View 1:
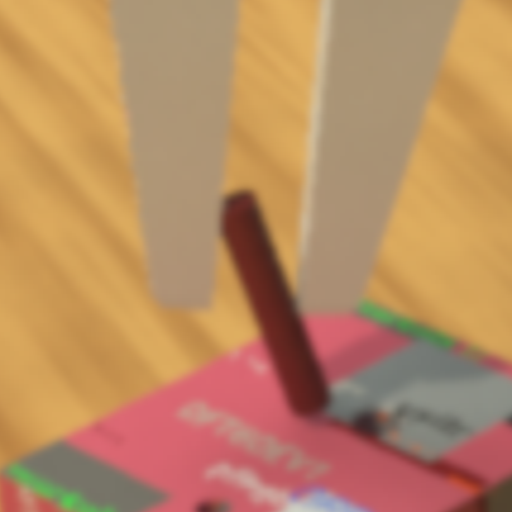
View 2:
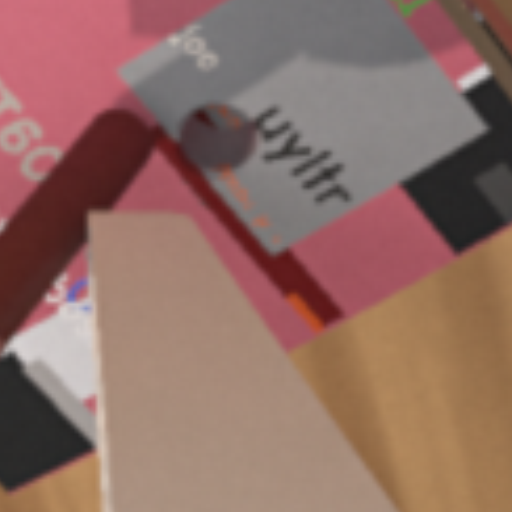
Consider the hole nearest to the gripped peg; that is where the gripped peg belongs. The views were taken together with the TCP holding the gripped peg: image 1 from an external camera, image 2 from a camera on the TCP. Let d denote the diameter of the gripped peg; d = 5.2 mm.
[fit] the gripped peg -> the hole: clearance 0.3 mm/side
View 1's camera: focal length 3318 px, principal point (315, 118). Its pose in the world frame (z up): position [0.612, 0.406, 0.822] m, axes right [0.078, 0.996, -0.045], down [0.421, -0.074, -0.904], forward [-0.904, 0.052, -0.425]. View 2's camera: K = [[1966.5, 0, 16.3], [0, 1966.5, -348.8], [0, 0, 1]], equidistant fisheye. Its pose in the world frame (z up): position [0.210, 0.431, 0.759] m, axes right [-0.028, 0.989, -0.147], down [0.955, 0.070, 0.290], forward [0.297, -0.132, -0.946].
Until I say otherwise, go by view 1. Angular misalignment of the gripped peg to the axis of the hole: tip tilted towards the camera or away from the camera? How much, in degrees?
Away, 1 degree
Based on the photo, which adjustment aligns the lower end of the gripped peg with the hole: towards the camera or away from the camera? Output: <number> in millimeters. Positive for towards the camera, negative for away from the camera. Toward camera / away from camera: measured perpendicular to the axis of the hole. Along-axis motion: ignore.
0
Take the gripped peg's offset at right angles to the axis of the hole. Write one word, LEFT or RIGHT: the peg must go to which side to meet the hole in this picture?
RIGHT
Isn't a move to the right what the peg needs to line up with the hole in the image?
Yes
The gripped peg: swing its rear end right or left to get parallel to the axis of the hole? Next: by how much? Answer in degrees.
Right, 16 degrees
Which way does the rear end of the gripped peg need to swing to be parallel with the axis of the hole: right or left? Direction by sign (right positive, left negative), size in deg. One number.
16
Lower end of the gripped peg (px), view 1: (311, 404)
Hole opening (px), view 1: (376, 420)
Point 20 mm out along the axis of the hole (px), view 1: (369, 265)
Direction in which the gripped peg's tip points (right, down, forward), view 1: [0.31, 0.85, 0.42]
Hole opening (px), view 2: (219, 141)
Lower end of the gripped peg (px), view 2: (121, 139)
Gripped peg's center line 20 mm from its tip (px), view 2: (11, 277)
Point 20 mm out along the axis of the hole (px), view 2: (201, 294)
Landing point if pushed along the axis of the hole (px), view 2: (124, 123)
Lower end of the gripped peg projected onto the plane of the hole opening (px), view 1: (312, 421)
